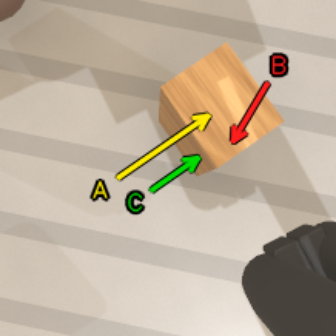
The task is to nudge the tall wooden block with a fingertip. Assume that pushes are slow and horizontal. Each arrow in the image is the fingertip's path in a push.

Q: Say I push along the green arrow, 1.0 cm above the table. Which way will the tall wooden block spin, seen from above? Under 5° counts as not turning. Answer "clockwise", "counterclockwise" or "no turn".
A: counterclockwise
